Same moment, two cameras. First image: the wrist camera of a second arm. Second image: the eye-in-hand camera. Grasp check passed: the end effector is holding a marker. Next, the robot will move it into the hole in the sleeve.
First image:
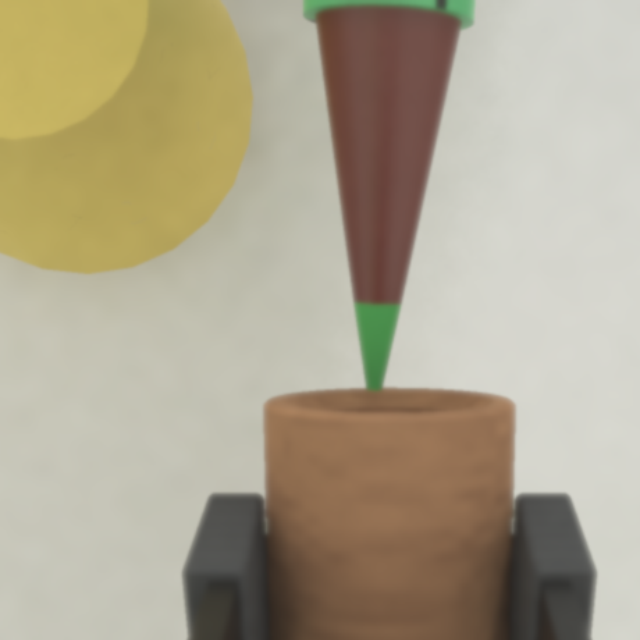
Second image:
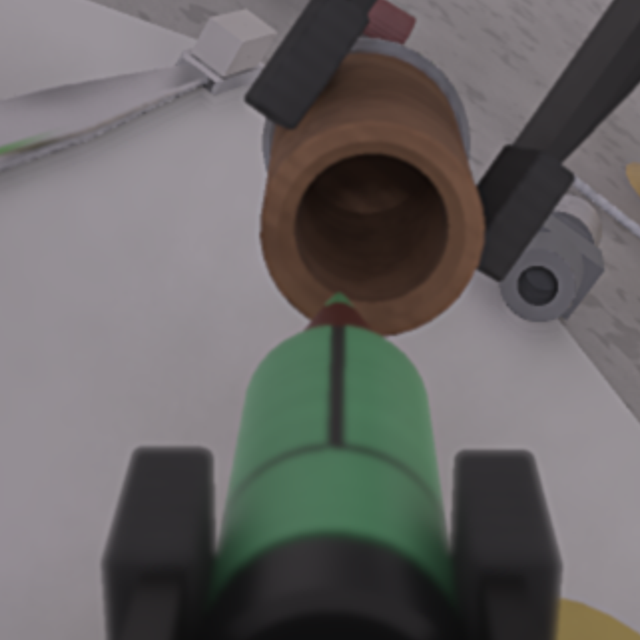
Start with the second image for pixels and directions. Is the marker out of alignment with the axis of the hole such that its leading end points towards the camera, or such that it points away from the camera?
Away
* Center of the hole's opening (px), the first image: (389, 400)
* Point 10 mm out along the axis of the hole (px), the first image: (389, 300)
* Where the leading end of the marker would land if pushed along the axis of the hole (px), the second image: (338, 299)
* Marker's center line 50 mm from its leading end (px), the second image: (335, 464)
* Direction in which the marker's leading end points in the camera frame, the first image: [-0.04, 0.97, 0.25]
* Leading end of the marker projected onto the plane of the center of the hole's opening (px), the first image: (374, 391)
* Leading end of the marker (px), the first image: (374, 389)
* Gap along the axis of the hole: 0.2 mm
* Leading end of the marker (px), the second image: (338, 300)
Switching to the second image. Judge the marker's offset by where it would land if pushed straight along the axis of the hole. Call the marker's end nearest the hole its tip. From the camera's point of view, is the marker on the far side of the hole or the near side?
The far side
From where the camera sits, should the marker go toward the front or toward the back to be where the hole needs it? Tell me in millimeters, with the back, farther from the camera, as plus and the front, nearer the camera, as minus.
-7.8 mm
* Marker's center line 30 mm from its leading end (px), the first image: (385, 100)
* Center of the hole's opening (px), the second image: (372, 234)
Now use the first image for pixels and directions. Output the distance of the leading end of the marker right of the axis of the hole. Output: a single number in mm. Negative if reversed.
-1.6
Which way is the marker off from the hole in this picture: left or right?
left
